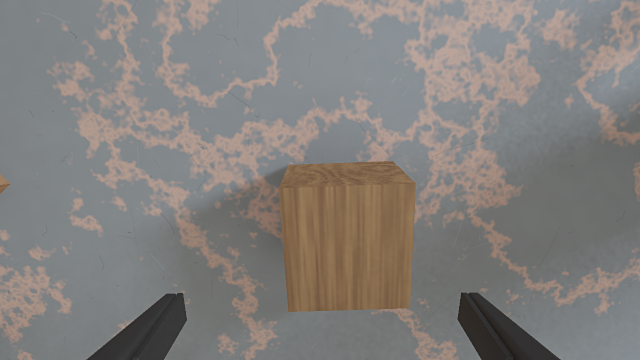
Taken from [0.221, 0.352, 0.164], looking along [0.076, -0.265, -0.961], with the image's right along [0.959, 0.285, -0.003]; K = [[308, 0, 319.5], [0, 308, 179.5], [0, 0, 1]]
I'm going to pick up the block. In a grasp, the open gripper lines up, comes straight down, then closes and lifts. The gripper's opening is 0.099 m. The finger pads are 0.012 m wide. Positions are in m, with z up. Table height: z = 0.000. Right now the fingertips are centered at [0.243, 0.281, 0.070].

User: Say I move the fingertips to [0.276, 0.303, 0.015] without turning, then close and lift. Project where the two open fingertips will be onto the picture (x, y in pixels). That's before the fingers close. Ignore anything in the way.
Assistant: [300, 217] and [490, 217]

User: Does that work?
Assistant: No.

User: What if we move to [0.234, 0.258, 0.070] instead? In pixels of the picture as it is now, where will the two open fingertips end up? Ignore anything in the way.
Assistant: [152, 347] and [413, 347]

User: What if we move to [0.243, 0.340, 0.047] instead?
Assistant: [236, 140] and [496, 139]
